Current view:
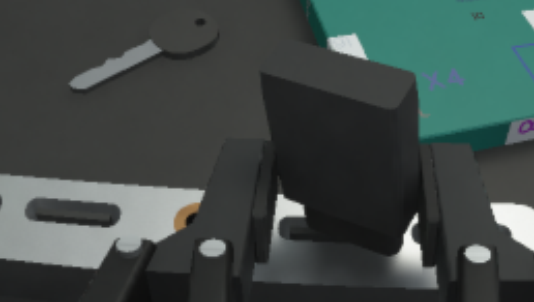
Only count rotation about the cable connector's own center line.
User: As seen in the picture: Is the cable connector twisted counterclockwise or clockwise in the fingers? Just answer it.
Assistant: Clockwise
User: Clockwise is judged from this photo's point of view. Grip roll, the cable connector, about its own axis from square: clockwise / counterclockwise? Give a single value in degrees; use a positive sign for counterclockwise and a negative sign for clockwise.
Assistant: -26
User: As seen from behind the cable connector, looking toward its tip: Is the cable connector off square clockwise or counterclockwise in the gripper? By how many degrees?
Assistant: 26° clockwise
